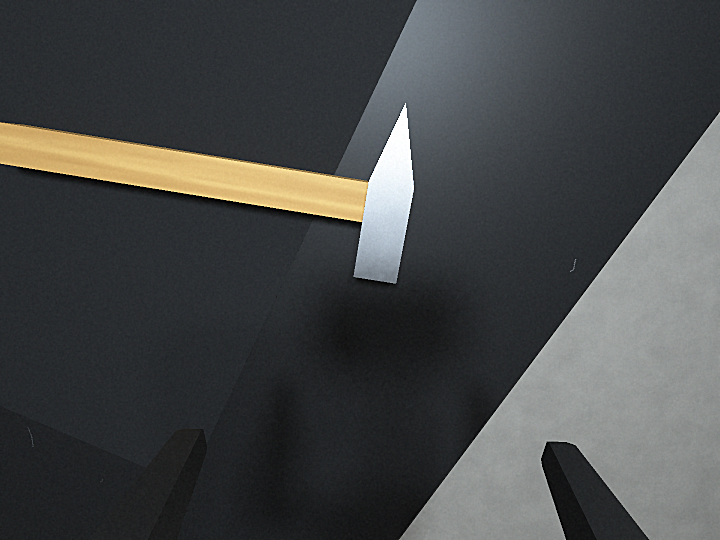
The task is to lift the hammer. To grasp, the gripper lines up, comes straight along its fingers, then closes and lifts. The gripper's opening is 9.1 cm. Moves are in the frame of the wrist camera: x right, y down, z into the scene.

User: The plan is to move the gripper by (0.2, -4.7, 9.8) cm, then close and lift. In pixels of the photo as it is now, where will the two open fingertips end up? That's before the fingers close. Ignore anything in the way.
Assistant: (279, 267) and (464, 273)

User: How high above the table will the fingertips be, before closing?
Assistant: 1.1 cm

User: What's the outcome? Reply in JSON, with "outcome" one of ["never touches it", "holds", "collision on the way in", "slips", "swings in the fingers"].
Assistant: {"outcome": "holds"}

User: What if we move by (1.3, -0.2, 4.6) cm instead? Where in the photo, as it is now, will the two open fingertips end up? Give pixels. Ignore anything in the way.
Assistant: (284, 386) and (527, 395)
